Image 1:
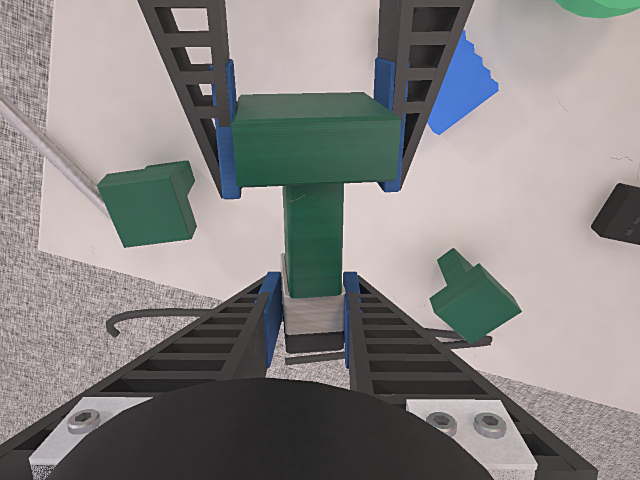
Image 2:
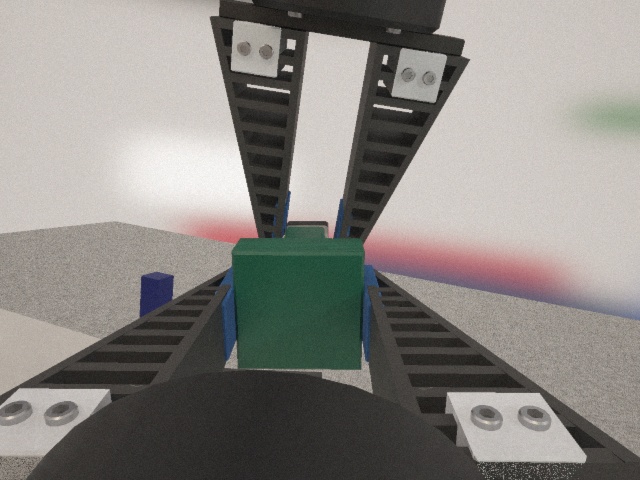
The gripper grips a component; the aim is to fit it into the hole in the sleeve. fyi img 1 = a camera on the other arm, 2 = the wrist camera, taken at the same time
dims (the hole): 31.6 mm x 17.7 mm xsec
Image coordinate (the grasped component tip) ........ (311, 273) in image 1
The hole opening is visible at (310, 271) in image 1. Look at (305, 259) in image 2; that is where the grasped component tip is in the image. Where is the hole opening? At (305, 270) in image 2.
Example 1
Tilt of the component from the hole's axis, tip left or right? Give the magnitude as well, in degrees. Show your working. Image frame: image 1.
Tip at (311, 273)
50 mm back along its center line: (309, 128)
If it were straight, that would be at (311, 127)
The difference has a component of 1.3 px left
At about 3.3 px/mm, that's 1.3 / 3.3 = 0.4 mm
Its rear end leans asin(0.4 / 50) = 0° that way
So: 0°
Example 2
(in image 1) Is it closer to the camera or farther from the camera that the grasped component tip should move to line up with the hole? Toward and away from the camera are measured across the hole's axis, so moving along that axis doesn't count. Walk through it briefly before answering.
Image 1: tip at (311, 273), hole at (310, 271)
Image 2: tip at (305, 259), hole at (305, 270)
Let g be the gap along the axis, d the offset away from image 1's camera, and s the offset to the right in image 1
s ≈ 0.4 mm
In image 1 it looks -0.7 mm out along the axis: 0.89 g + 0.46 d = -0.7
In image 2 it looks -5.0 mm out along the axis: 0.39 g + 0.92 d + 0.04 s = -5.0
Solving: g = 2.6 mm, d = -6.6 mm
So: Farther
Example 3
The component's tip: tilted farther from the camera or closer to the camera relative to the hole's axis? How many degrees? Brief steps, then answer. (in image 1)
Tip at (311, 273)
50 mm back along its center line: (309, 128)
If it were straight, that would be at (311, 127)
The difference has a component of 1.4 px closer to the camera
At about 0.56 px/mm, that's 1.4 / 0.56 = 2.5 mm
Its rear end leans asin(2.5 / 50) = 3° that way, so its tip points farther from the camera
So: Farther, 3°
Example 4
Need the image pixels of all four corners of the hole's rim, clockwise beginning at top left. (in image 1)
(283, 253), (328, 251), (341, 291), (288, 294)
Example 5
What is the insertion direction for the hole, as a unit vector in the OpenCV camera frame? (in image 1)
[0.00, 0.92, 0.39]
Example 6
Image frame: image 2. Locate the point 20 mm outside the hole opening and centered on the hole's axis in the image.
(303, 288)
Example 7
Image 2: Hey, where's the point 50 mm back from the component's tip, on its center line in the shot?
(299, 305)
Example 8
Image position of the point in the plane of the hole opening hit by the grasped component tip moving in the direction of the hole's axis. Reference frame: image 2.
(306, 257)
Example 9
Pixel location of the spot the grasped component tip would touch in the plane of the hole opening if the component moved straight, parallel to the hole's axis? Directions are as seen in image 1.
(311, 279)
